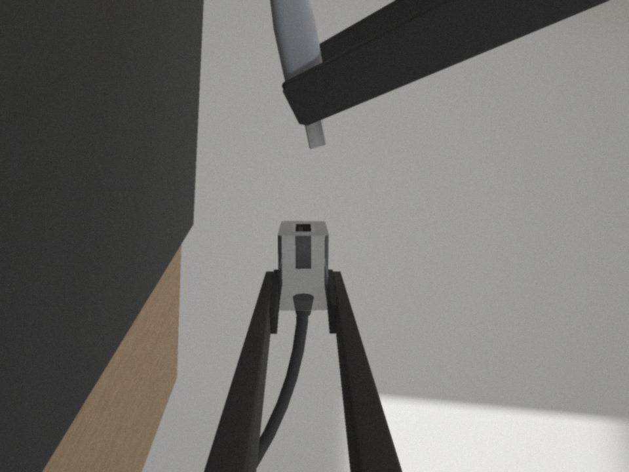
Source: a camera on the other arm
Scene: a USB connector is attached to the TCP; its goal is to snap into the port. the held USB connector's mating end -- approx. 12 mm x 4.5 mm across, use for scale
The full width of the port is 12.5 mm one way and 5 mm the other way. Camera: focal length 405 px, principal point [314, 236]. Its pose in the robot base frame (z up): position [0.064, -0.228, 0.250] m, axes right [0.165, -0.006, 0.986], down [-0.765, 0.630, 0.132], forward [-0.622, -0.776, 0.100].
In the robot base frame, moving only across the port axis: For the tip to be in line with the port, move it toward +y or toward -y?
-y
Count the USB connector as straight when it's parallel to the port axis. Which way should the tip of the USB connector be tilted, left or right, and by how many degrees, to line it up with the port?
Left, 11.8 degrees
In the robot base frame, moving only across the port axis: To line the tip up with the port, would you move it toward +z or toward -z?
-z
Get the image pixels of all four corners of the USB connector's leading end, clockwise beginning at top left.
[309, 139], [325, 136], [326, 146], [309, 149]
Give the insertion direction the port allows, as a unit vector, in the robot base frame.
[-0.89, 0.44, 0.15]
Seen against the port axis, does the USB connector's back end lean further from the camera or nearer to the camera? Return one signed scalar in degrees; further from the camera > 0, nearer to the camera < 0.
-12.5
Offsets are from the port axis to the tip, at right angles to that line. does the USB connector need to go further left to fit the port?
yes
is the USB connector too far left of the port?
no
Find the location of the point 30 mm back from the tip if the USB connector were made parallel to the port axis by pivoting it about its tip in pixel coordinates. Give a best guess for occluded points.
[319, 20]
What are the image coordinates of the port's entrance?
[303, 227]
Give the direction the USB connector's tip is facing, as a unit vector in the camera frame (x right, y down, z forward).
[0.20, 0.88, 0.42]
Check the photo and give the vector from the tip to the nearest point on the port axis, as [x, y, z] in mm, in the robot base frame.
[-8.2, -15.4, -3.2]
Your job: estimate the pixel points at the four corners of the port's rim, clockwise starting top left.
[295, 223], [310, 223], [311, 231], [295, 231]
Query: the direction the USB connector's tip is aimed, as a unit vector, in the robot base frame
[-0.91, 0.23, 0.35]
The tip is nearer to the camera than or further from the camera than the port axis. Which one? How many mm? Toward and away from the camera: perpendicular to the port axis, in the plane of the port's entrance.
nearer, 17.2 mm
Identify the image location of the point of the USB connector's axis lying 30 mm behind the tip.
[293, 18]
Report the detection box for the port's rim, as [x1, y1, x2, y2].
[295, 223, 311, 231]
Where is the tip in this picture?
[318, 142]
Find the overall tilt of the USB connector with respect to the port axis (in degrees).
17.1 degrees
